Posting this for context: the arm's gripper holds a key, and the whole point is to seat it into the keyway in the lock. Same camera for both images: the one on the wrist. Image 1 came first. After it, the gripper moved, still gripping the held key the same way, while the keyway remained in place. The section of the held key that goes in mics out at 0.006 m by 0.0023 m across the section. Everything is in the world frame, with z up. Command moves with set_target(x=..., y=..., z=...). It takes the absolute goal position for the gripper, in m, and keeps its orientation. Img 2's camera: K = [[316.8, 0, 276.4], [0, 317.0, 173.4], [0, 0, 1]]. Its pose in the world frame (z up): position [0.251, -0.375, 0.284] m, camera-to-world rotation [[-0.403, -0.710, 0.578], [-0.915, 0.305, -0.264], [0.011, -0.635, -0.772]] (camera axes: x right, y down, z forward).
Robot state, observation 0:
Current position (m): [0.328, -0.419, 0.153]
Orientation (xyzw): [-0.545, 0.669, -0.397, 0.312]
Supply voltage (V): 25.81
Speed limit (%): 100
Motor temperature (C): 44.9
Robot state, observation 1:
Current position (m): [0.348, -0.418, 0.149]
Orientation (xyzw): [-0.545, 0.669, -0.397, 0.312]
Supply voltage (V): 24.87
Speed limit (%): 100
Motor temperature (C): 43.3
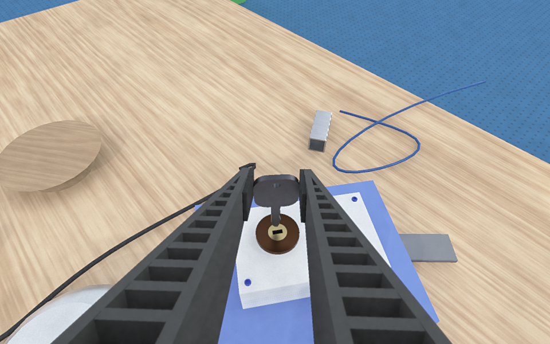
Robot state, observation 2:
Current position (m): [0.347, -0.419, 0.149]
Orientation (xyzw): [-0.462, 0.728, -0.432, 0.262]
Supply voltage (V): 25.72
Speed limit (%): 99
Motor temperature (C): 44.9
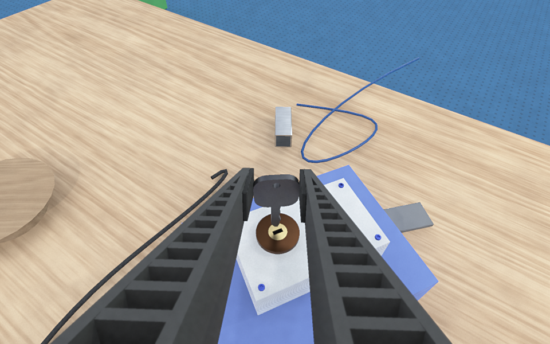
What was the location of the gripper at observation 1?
[0.348, -0.418, 0.149]
